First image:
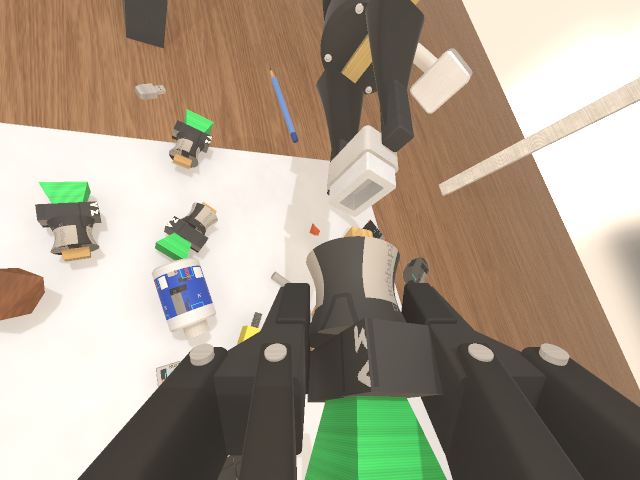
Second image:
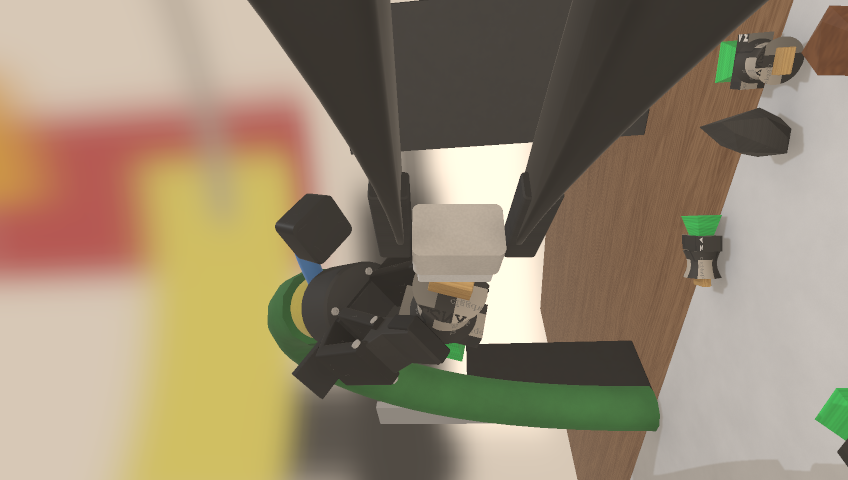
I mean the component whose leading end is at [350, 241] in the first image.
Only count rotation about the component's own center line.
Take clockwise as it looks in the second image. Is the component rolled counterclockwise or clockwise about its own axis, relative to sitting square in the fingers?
Counterclockwise
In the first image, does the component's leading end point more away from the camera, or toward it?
Away
